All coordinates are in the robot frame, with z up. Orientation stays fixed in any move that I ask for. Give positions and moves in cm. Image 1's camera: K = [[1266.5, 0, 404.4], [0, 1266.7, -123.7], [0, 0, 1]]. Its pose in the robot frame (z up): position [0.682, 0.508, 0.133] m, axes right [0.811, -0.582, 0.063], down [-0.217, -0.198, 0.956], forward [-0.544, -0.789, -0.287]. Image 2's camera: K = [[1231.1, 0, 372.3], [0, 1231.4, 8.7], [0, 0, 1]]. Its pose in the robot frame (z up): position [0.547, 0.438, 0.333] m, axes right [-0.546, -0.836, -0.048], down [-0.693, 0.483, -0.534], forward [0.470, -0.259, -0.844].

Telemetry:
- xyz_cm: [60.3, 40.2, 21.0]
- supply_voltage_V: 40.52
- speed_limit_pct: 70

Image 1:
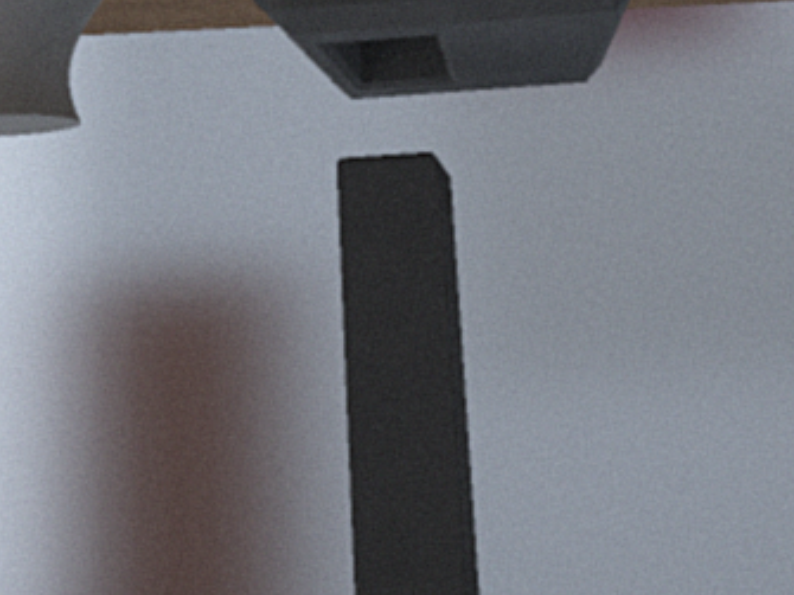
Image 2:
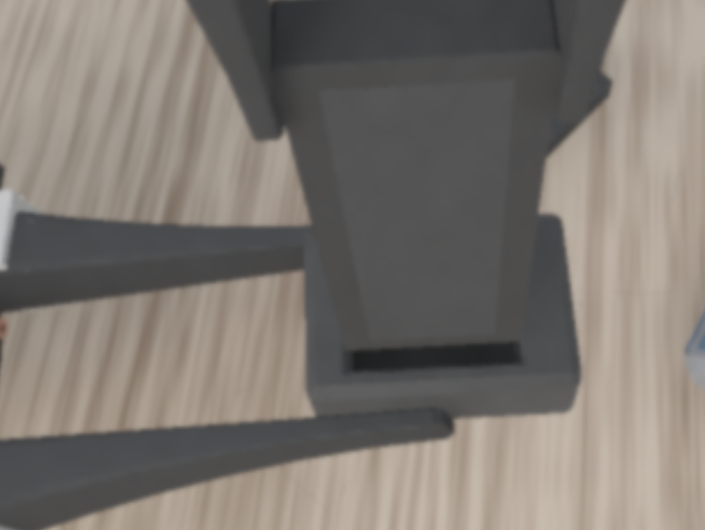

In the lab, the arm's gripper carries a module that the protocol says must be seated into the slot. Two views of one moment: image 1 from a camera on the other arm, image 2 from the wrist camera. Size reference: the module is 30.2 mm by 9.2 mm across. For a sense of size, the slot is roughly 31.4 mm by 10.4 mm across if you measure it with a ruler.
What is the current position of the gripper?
[60.3, 40.2, 21.0]
